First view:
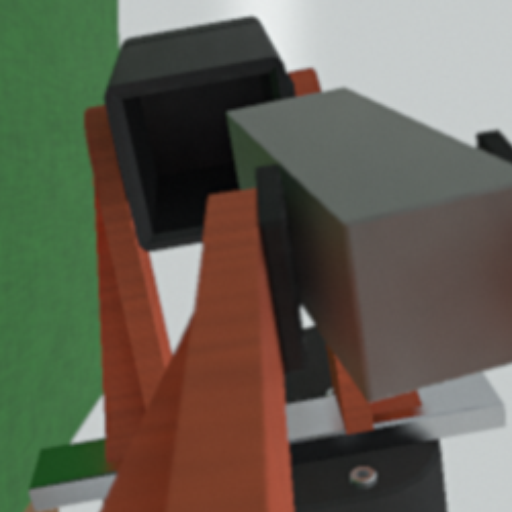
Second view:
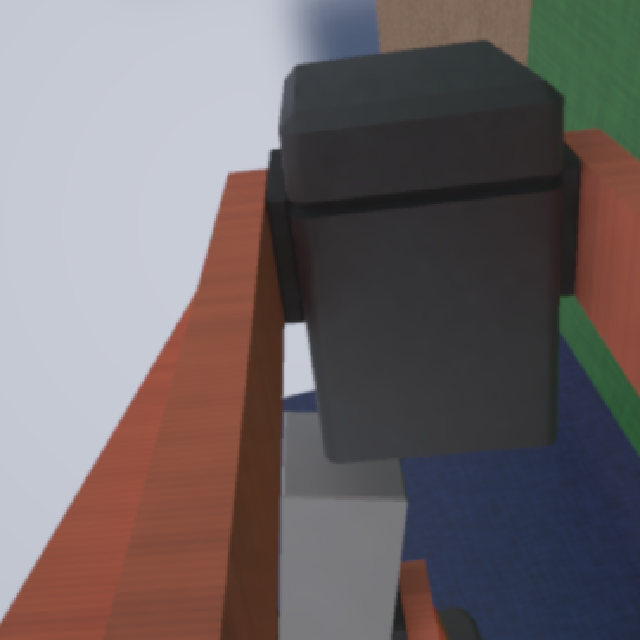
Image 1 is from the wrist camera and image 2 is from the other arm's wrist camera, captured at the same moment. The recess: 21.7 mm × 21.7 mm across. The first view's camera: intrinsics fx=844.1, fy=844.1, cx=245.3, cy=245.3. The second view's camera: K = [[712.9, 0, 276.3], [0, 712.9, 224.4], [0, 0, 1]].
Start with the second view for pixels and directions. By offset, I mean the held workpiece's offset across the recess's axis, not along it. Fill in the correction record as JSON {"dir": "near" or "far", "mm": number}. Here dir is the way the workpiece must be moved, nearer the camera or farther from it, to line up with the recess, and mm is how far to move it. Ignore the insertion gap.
{"dir": "near", "mm": 1.1}
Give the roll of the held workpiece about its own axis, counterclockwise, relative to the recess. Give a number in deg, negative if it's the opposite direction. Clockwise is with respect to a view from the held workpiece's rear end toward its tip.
0
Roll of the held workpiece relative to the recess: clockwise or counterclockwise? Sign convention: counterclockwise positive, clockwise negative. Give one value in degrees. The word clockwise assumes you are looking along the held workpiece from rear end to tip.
0
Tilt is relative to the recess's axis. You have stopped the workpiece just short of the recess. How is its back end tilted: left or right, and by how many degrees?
Left, 8°
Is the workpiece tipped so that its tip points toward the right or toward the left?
Its tip points toward the right.
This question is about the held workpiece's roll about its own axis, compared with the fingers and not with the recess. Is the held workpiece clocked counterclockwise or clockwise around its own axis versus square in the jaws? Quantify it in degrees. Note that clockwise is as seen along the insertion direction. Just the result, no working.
1 degree counterclockwise
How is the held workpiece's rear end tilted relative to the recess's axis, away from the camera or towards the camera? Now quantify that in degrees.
3 degrees away
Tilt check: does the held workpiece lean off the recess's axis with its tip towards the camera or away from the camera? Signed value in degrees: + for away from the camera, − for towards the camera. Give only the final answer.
-3
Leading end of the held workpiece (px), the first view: (294, 157)
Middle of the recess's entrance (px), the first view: (209, 158)
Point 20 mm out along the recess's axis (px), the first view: (214, 206)
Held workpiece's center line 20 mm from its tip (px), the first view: (339, 197)
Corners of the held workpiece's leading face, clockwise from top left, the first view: (225, 111), (343, 86), (358, 200), (247, 227)
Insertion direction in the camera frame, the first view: [-0.07, -0.40, 0.91]
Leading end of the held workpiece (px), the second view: (341, 451)
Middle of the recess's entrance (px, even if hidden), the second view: (423, 383)
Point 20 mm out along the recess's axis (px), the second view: (431, 500)
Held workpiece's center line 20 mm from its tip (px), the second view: (335, 550)
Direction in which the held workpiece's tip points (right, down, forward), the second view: [0.01, -0.89, -0.45]
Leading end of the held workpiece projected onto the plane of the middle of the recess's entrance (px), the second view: (332, 385)
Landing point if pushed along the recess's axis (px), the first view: (285, 134)
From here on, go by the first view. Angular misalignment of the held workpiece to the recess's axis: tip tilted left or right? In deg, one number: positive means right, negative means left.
-9
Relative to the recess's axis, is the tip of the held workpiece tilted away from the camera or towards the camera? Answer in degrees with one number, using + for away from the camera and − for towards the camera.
3
